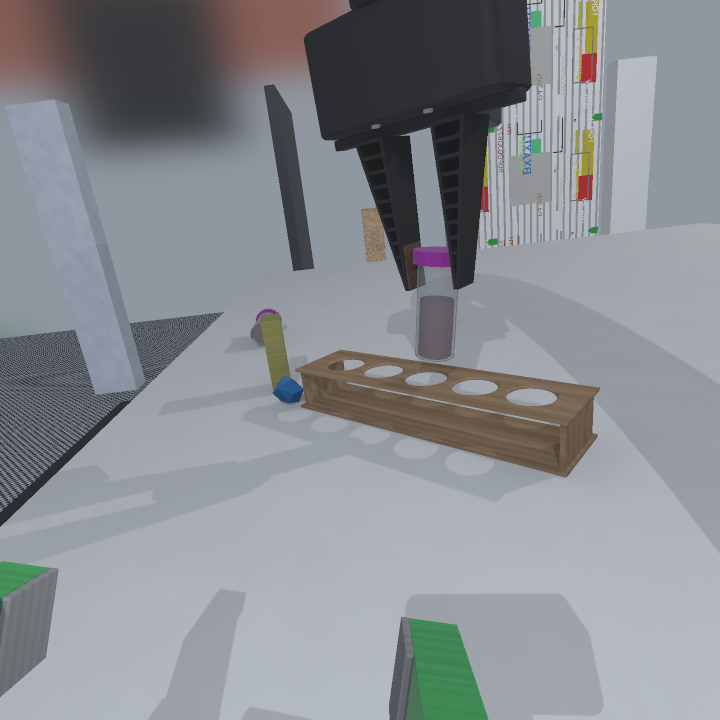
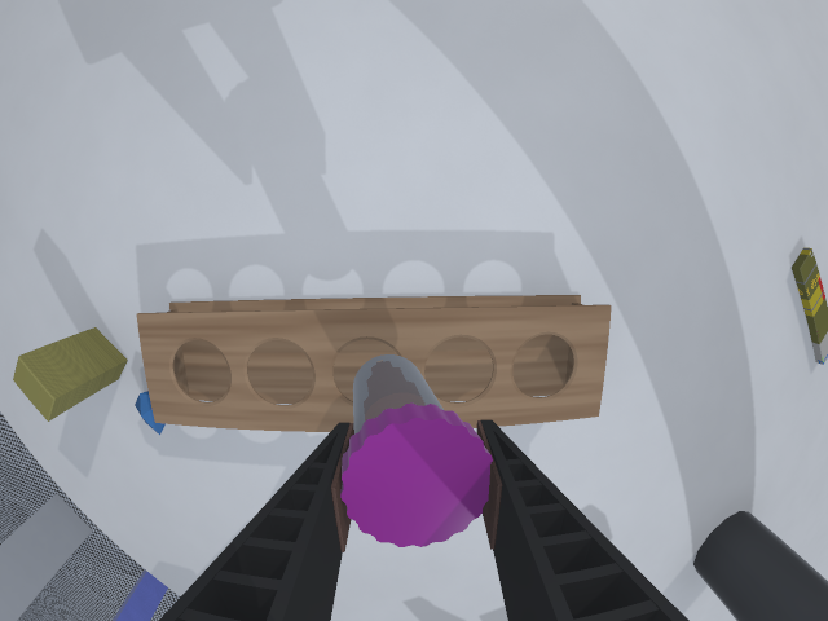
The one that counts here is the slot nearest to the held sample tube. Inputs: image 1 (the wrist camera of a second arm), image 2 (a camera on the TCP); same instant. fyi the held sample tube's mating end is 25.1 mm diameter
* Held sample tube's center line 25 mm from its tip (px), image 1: (436, 318)
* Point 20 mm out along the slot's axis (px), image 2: (365, 393)
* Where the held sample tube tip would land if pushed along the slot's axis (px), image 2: (388, 373)
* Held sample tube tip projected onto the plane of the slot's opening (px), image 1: (436, 378)
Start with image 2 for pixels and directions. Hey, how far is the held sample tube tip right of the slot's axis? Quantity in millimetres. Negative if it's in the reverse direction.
7.9
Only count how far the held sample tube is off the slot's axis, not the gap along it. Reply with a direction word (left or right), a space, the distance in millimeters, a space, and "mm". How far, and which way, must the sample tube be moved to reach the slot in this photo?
left 7.9 mm
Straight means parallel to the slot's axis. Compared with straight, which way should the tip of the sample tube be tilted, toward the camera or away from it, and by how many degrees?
Toward the camera, 4°
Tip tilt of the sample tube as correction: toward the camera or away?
As correction, the tip should be tilted 4° toward the camera.
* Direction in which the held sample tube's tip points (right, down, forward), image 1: [0.00, 0.94, 0.35]
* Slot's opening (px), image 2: (368, 374)
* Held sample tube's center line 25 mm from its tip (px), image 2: (396, 413)
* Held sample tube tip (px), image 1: (434, 356)
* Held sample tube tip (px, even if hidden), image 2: (388, 388)
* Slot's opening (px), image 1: (425, 377)
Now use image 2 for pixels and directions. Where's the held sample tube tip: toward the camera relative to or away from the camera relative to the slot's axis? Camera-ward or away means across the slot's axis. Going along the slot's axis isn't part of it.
Toward
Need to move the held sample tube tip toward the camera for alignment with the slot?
No
